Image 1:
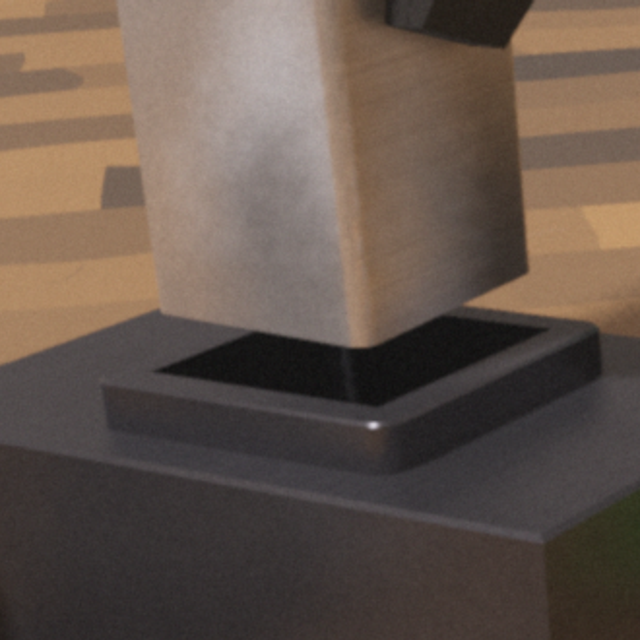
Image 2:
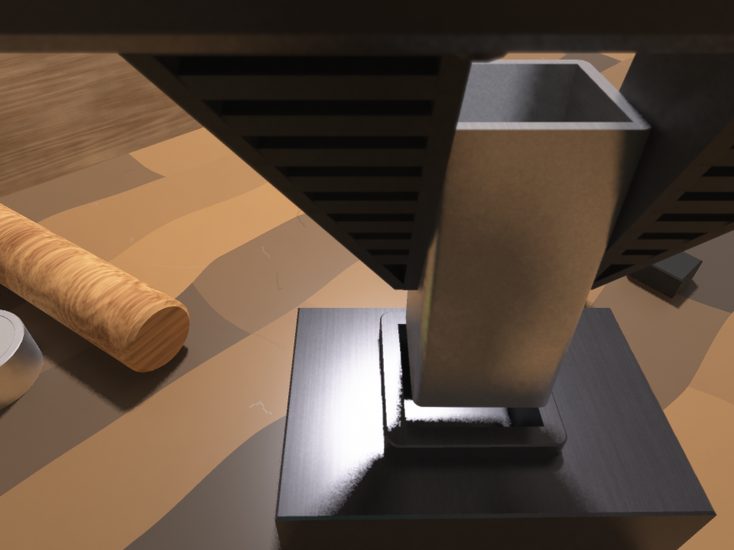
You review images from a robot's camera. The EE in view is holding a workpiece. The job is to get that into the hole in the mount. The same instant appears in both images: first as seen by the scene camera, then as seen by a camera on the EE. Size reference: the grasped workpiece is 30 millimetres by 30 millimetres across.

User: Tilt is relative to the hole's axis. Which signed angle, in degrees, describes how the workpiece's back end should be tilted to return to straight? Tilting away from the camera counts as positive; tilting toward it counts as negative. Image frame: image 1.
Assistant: +2.5°

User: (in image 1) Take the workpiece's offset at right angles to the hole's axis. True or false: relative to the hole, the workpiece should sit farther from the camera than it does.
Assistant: False

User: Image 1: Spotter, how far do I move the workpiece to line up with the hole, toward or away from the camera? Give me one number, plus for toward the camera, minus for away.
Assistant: +1 mm
